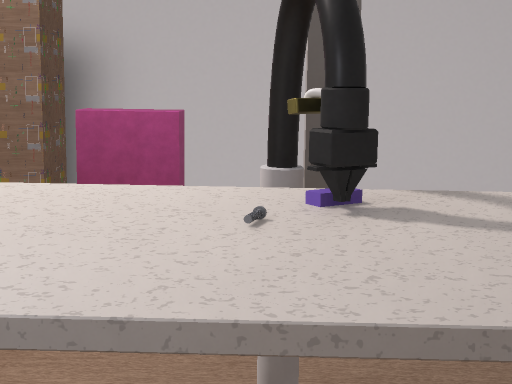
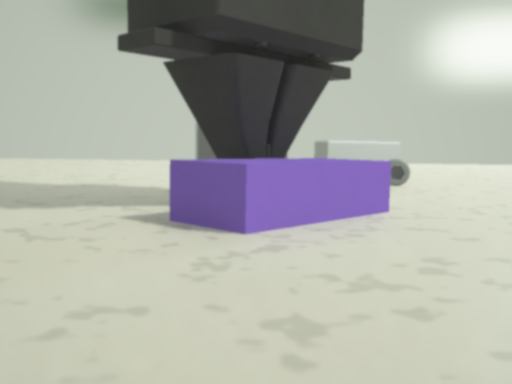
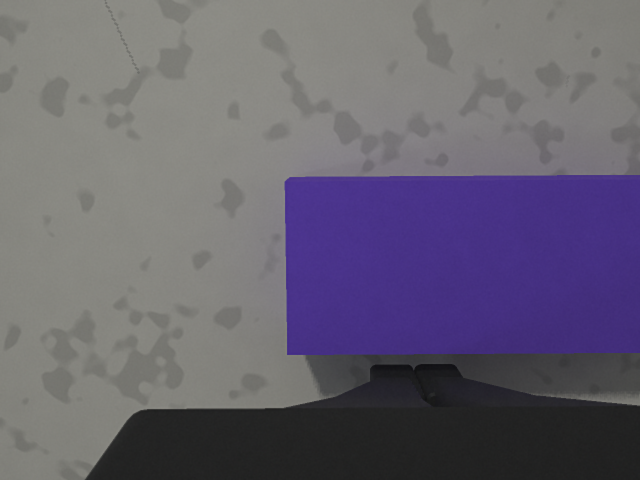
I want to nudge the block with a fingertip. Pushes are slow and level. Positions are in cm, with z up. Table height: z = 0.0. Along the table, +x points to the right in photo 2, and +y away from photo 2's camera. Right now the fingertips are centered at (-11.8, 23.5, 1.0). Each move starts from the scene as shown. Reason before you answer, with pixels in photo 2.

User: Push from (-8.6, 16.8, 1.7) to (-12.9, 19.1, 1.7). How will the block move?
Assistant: Center of mass: (290, 188)
Path: (348, 178) to (220, 171)
Looking along the push, its line passes 2.1 cm left of the center of mass.
Pushing on the left turns it clockwise.
Answer: It slides, and turns clockwise by about 45° (seen from above).

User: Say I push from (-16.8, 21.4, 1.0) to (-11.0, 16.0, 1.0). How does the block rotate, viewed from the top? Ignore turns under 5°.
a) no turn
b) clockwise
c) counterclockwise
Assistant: Center of mass: (290, 188)
Path: (128, 184) to (272, 201)
Looking along the push, its line passes 3.5 cm right of the center of mass.
Pushing on the right turns it counterclockwise.
Answer: c
